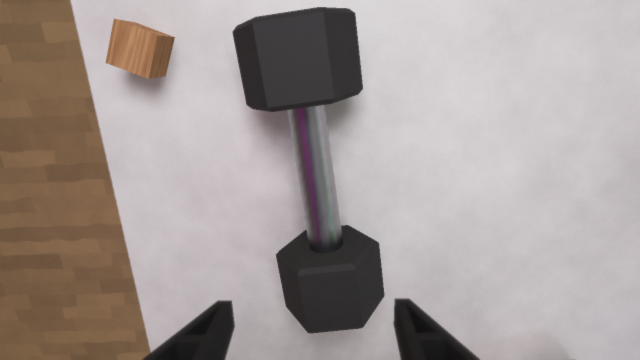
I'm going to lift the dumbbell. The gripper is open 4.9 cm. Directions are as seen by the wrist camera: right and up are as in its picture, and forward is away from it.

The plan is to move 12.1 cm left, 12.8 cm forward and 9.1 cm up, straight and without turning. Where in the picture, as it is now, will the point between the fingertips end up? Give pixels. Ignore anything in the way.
(125, 99)

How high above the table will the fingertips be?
3.1 cm

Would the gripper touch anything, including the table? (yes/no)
no

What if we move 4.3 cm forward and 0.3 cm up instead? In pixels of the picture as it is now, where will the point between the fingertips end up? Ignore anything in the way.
(315, 268)
